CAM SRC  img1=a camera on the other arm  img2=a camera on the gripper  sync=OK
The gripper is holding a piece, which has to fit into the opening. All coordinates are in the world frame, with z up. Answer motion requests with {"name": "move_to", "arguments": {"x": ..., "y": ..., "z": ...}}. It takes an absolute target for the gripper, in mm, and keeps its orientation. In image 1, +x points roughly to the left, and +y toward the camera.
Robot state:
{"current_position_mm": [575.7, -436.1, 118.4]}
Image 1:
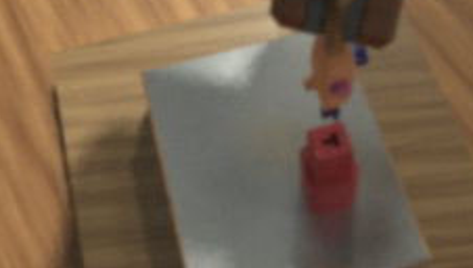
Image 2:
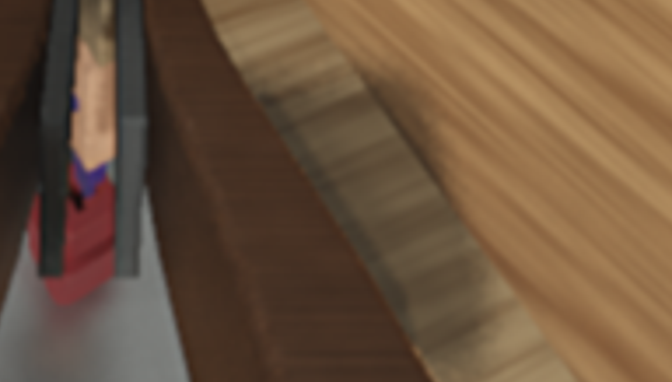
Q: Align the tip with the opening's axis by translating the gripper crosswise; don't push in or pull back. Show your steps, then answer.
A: Now at [575.7, -436.1, 118.4]
Move by [-0.5, 1.8, 0.0]
x: 575.7 - 0.5 = 575.2
y: -436.1 + 1.8 = -434.3
z: 118.4 + 0.0 = 118.4
Answer: {"name": "move_to", "arguments": {"x": 575.2, "y": -434.3, "z": 118.4}}
